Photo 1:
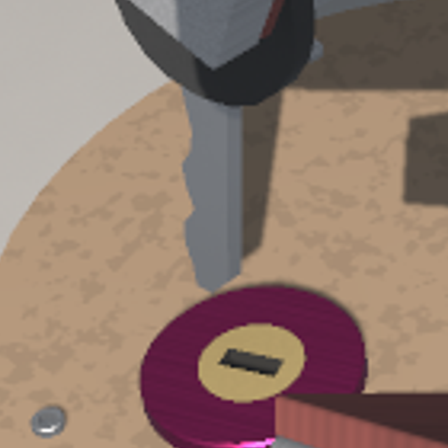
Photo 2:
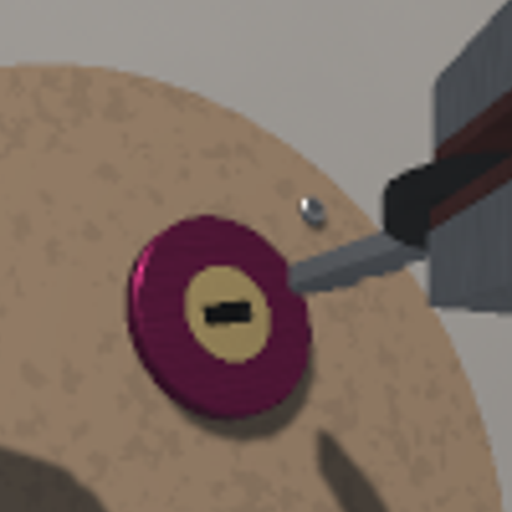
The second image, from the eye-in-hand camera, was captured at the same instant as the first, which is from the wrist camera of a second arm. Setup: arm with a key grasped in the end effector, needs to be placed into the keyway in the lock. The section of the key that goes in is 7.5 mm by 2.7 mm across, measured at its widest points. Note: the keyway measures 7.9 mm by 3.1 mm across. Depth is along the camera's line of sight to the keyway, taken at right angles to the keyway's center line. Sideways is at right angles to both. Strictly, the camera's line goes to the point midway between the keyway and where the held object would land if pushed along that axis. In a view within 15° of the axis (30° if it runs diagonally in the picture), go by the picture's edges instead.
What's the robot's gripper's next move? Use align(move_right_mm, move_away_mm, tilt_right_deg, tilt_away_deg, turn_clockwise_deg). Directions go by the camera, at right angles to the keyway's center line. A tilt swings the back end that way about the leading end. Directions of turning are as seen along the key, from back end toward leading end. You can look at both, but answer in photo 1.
align(2.8, -2.2, -9, -3, -13)
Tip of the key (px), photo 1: [211, 284]
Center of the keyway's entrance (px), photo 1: [251, 362]
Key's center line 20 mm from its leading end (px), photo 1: [210, 152]
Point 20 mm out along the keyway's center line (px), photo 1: [226, 244]
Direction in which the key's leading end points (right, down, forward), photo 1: [-0.05, 0.82, 0.57]
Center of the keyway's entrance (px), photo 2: [228, 313]
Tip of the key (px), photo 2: [301, 283]
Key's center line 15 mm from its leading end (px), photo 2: [366, 261]
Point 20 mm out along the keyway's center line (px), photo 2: [315, 264]
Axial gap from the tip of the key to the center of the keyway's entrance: 12.3 mm
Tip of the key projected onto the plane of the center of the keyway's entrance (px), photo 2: [249, 312]
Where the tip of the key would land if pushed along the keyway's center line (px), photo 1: [227, 355]
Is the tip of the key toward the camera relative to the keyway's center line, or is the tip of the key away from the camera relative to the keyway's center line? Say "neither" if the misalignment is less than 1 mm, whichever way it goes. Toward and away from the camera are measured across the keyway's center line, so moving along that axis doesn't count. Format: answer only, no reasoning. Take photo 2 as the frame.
Away
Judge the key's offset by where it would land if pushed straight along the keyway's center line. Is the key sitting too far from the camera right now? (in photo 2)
Yes
